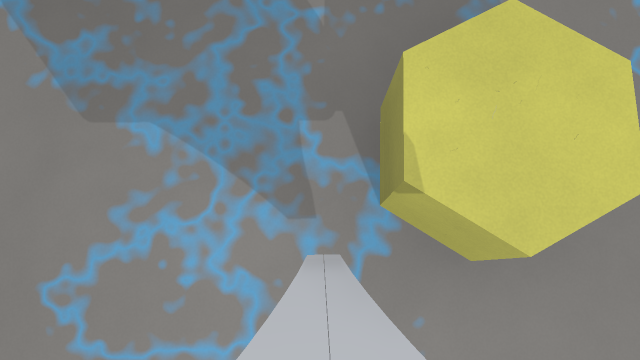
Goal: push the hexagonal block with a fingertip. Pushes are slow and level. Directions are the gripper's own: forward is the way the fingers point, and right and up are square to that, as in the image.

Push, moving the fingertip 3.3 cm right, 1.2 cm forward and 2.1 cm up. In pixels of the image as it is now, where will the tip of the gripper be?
[424, 184]

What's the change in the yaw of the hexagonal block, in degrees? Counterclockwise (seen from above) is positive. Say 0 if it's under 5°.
0
